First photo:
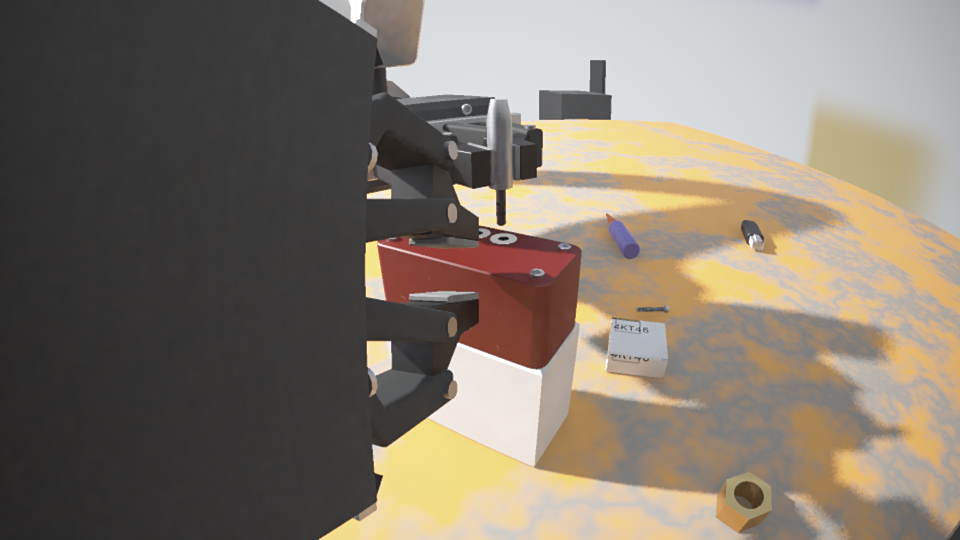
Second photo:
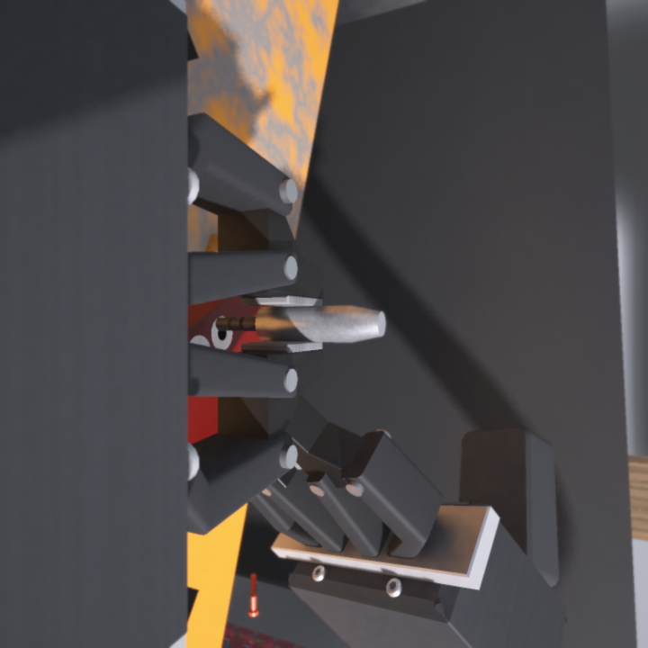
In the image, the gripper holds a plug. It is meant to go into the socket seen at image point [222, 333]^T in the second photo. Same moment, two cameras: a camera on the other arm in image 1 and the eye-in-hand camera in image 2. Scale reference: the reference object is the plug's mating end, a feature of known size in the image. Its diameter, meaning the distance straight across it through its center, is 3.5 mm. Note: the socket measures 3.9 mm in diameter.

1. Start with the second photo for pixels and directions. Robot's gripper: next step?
Move the plug 3 mm toward the bottom of the picture and 5 mm to the far side. Then slide it straight in.
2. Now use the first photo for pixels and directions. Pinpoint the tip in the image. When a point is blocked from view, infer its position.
(501, 224)
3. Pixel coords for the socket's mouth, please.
(503, 238)
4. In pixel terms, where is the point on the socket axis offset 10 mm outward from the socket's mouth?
(503, 211)
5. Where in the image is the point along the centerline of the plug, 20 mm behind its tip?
(500, 169)
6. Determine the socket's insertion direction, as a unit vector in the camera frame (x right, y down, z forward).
[0.03, 0.89, 0.46]
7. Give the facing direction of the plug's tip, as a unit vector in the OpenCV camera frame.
[0.03, 0.89, 0.46]
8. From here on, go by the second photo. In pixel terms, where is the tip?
(218, 323)
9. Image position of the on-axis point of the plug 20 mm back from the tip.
(286, 323)
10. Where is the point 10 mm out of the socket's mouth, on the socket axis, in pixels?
(253, 333)
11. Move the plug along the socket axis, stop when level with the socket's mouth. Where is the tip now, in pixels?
(209, 323)
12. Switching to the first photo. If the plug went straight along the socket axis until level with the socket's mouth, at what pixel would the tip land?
(501, 232)
